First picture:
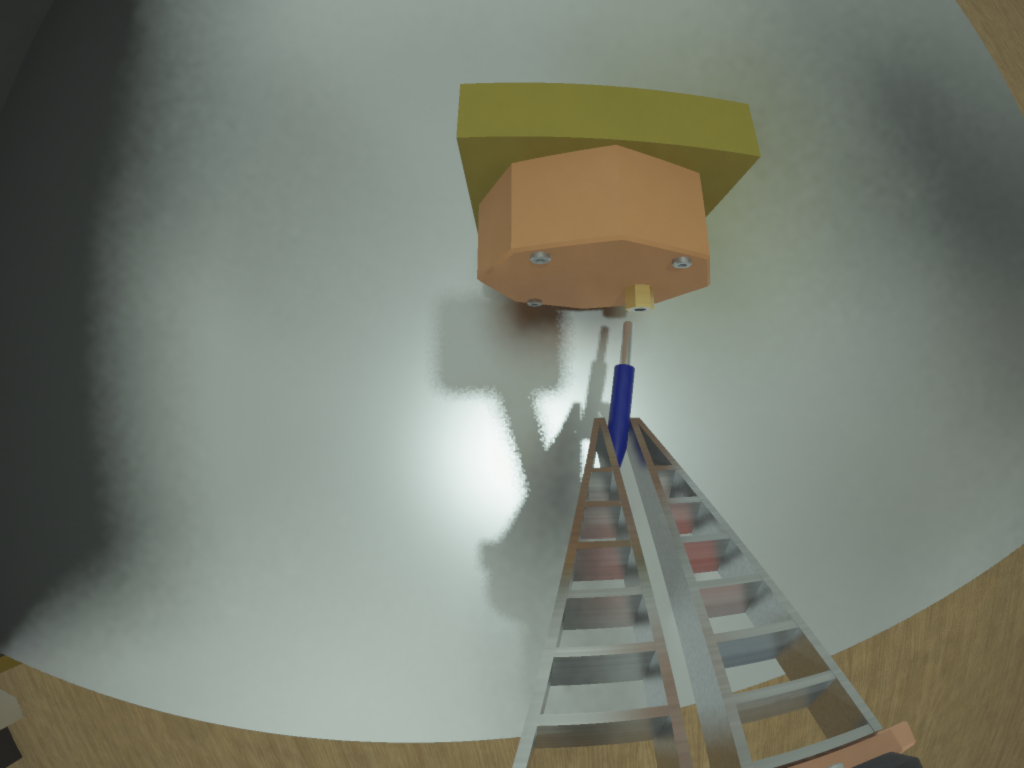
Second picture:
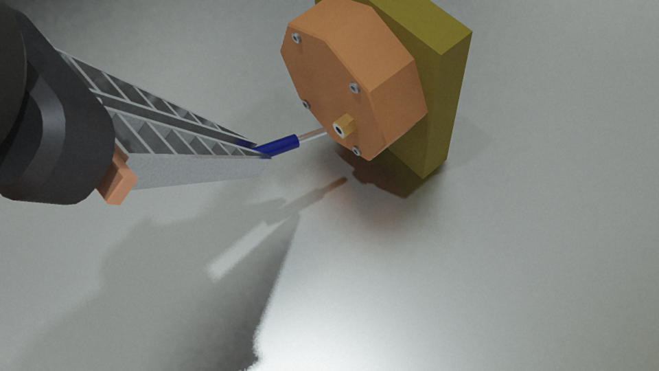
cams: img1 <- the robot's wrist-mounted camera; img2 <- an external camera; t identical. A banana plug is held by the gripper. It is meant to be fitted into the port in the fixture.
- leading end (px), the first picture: (628,322)
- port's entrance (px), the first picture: (640,309)
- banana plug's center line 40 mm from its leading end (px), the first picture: (618,428)
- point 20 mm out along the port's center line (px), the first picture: (641,363)
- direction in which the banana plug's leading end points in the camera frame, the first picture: [0.17, -0.93, 0.32]
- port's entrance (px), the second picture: (338,130)
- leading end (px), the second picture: (325,130)
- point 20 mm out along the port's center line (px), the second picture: (309,152)
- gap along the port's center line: 5 mm
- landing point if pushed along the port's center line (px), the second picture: (333,125)
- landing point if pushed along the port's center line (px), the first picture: (628,309)
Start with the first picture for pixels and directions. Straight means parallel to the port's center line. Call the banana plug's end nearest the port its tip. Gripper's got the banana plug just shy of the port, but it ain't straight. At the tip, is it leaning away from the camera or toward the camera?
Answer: Away
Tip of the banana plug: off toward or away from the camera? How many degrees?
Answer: Away, 17°
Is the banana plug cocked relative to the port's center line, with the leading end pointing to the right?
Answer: yes
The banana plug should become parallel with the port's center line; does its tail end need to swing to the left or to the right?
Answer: right
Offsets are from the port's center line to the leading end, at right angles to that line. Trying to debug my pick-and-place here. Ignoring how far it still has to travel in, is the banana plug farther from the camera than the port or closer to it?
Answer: Closer
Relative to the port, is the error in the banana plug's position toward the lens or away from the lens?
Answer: Toward the lens
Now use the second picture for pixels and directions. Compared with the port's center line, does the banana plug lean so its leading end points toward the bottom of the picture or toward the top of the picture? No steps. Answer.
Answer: down
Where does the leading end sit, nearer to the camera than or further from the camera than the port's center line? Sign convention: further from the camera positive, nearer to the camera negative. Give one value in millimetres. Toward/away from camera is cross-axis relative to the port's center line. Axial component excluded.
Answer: 2
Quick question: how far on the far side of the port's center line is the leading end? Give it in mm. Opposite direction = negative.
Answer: 2
